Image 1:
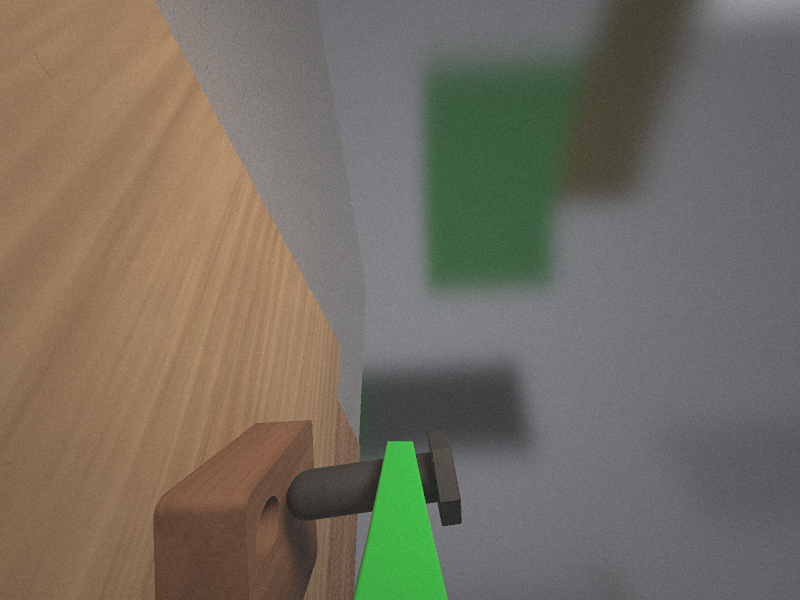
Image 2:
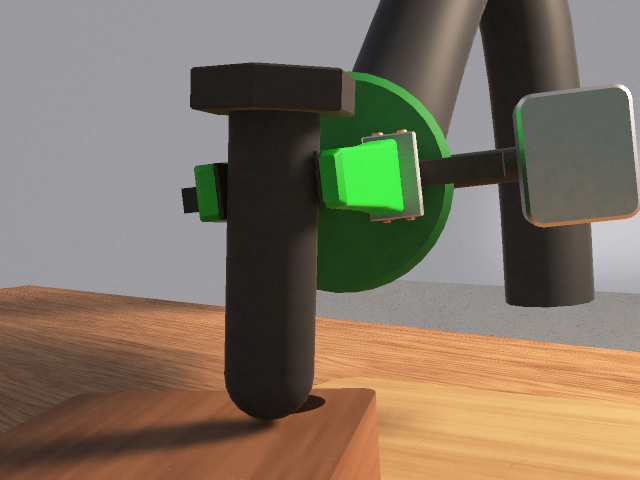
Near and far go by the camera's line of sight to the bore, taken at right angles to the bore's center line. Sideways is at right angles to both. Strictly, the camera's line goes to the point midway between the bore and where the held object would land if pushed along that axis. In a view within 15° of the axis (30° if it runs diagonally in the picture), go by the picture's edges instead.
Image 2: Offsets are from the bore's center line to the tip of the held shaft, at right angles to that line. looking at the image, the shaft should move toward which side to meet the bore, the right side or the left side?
the right side
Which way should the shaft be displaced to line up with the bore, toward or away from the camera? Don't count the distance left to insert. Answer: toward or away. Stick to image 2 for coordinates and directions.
away
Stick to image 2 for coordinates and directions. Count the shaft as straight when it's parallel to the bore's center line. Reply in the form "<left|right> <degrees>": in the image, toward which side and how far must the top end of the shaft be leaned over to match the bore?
left 5
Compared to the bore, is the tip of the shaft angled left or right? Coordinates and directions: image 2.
Left.
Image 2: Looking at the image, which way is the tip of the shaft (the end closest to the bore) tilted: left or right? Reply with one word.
left
